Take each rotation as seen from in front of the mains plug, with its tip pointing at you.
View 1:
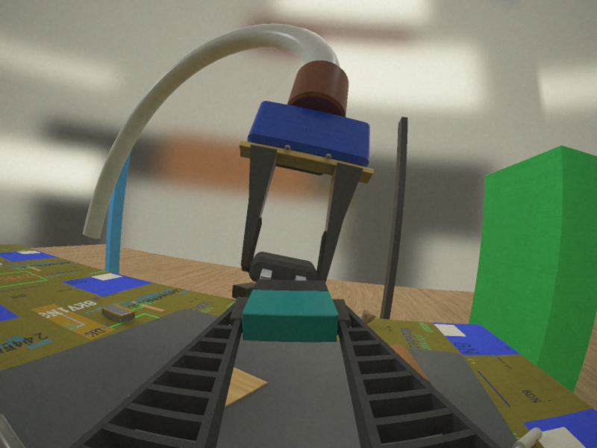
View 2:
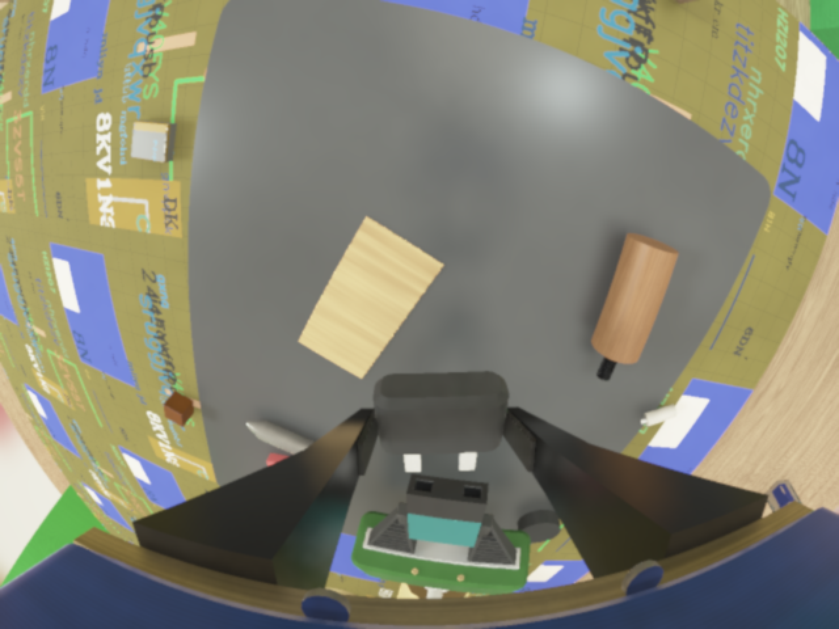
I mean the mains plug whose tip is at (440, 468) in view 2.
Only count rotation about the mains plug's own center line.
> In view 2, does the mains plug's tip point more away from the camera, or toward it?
Away
